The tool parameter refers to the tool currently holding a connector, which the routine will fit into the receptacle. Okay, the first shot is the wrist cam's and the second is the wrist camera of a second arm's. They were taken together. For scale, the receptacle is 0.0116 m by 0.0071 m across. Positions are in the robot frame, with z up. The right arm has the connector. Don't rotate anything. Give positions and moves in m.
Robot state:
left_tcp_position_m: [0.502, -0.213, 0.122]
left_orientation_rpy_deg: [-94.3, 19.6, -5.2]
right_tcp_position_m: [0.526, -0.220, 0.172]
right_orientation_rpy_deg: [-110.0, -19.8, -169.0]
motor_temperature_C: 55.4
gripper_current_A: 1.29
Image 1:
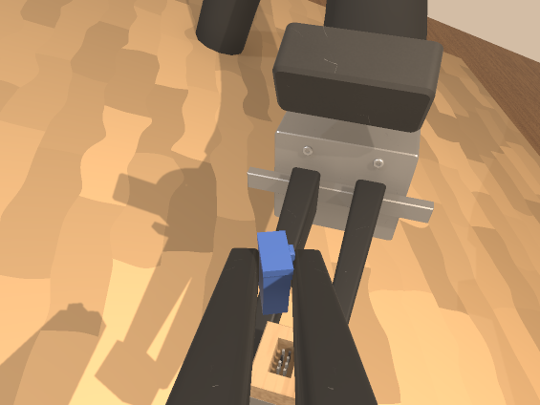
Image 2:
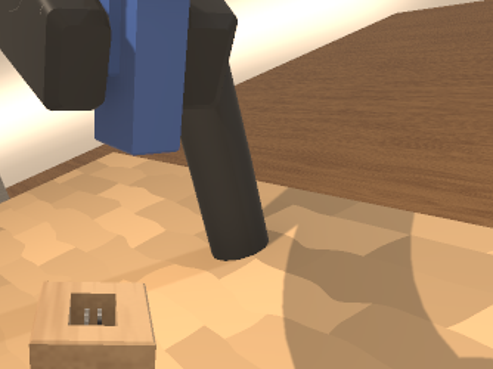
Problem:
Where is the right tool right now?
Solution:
[0.526, -0.220, 0.172]
